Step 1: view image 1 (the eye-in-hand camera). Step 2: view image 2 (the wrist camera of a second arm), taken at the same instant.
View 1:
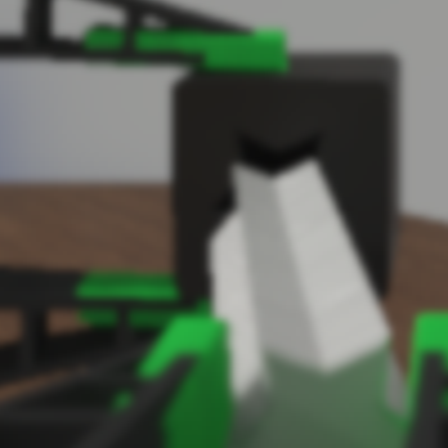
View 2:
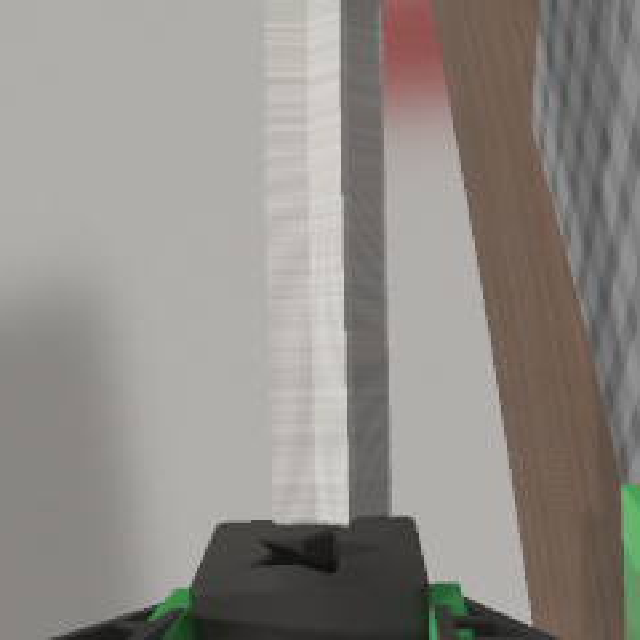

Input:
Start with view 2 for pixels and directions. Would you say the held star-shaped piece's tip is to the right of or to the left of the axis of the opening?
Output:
Right

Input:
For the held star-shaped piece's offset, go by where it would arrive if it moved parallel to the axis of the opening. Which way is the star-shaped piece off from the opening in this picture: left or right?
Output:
right

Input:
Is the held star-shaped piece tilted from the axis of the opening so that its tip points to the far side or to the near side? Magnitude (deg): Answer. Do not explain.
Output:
Near side, 9°
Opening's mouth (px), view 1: (279, 191)
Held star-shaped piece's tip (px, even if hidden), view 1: (275, 216)
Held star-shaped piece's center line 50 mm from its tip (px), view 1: (294, 293)
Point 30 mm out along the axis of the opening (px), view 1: (255, 228)
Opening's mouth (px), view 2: (311, 550)
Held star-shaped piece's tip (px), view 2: (328, 518)
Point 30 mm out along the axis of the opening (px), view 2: (303, 372)
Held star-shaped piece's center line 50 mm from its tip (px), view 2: (320, 215)
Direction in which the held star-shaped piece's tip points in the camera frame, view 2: [0.02, 0.99, 0.14]
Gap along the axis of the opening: 5 mm
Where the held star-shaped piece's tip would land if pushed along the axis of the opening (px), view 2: (329, 549)
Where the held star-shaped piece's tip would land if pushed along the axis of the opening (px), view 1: (279, 209)

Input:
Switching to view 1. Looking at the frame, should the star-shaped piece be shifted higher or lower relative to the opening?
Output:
Higher

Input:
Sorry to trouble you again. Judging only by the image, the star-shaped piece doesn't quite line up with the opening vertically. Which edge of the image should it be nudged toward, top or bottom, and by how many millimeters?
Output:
Top, 3 mm

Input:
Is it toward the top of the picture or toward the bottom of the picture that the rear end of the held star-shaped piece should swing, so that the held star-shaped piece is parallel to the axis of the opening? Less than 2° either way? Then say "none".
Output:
none

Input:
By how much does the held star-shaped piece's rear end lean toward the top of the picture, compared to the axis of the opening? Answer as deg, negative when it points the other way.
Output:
0
